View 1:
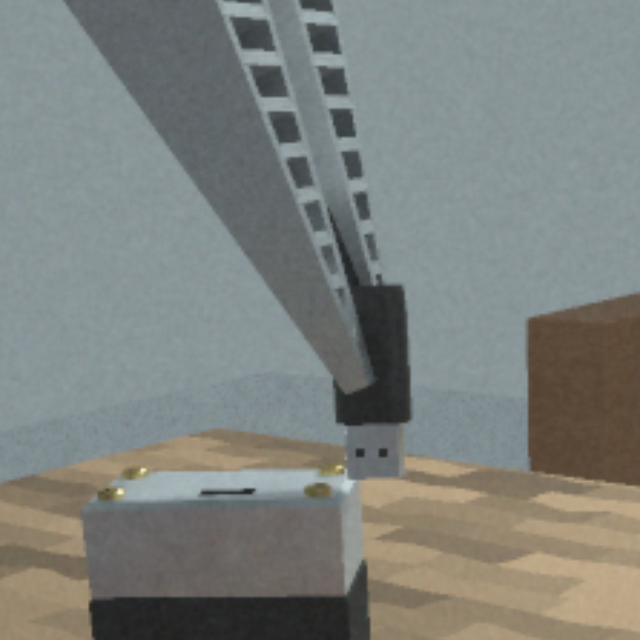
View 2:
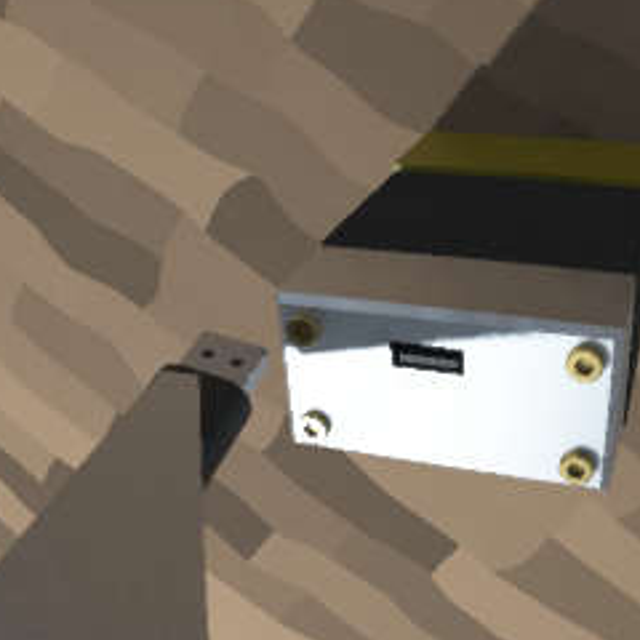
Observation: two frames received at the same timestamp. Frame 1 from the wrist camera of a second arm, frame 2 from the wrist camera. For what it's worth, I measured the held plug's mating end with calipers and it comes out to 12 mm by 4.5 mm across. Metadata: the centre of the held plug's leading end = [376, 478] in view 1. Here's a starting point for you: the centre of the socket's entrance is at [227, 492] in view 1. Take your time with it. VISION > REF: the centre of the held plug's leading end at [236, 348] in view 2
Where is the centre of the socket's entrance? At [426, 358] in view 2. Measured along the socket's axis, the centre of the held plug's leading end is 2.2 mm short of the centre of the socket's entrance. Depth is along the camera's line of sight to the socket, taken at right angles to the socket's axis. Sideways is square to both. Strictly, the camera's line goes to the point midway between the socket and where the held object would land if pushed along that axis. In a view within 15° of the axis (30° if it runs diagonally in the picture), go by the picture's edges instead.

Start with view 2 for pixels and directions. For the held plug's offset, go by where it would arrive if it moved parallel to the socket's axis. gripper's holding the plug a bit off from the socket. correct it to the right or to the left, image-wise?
to the right
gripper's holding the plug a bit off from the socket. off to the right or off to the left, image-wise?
to the left
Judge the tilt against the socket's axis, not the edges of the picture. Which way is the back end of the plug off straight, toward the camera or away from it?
Away from the camera, by 6°.
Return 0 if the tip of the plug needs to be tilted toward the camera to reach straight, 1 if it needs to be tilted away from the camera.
1
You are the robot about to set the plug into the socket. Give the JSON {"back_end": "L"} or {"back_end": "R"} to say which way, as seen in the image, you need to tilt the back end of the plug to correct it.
{"back_end": "L"}
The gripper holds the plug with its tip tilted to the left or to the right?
The tip is tilted to the left.
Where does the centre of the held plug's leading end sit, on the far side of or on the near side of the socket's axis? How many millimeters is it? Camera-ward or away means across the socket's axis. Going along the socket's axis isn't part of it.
far side, 21.2 mm
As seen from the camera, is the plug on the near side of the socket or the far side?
far
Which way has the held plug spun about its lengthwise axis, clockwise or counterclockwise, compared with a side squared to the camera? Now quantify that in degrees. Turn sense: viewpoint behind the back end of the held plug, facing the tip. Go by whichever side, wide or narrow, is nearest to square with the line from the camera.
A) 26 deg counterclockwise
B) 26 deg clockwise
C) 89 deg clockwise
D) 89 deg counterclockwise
A
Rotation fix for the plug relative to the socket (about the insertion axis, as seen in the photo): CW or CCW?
CCW
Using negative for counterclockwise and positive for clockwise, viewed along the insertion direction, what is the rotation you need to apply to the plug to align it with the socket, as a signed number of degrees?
-13°
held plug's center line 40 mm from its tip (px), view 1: [367, 290]
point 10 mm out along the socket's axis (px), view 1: [223, 447]
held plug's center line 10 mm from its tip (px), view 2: [211, 384]
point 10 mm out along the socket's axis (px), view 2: [407, 390]
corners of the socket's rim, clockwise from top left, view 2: [389, 340], [464, 349], [464, 376], [390, 366]
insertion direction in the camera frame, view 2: [0.36, -0.46, 0.81]
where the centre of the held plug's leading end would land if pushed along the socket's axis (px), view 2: [242, 342]
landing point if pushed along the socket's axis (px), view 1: [377, 488]
